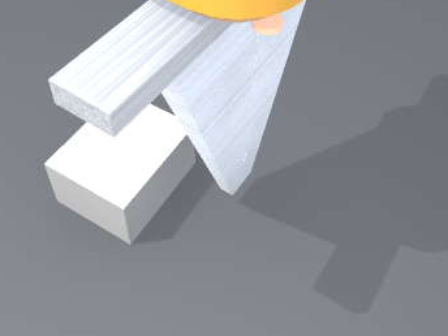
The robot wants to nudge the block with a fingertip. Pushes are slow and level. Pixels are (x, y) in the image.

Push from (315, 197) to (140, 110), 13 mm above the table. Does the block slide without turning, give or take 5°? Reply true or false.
false

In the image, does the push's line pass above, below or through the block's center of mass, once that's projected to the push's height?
Above it
